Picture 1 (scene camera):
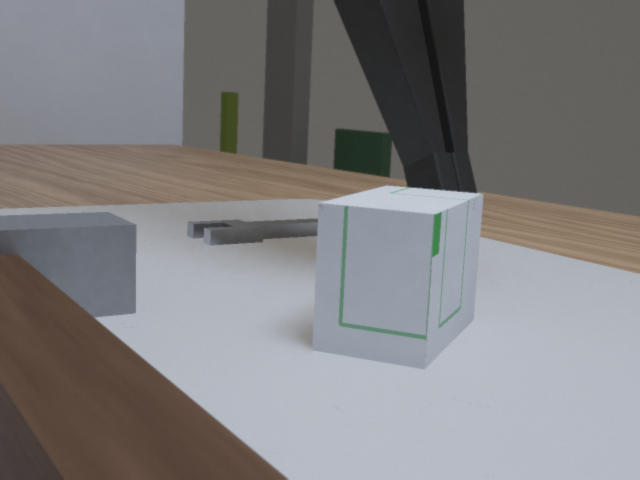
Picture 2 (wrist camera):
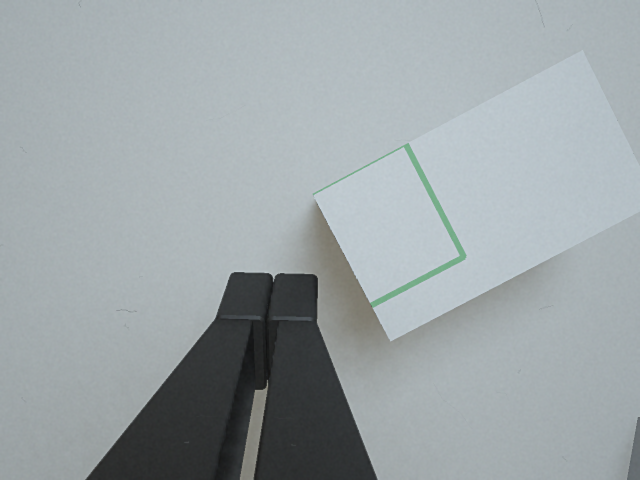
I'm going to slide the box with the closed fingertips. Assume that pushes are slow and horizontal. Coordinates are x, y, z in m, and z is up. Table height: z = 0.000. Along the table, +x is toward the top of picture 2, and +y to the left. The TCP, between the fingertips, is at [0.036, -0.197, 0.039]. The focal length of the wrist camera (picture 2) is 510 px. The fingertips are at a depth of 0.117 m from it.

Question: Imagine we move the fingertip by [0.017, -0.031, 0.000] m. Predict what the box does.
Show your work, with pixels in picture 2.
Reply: The push goes from [274, 306] to [410, 234].
In picture 2, it goes mostly right.
The center of mass is at [456, 200]. Projected to the push's height, it's at [474, 198].
The push's line passes through the center of mass.
Pushing right, through the center of mass, slides it with almost no turn.
Answer: It slides along with almost no turn.

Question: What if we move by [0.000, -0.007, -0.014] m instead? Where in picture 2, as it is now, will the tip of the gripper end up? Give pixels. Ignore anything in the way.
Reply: [306, 296]
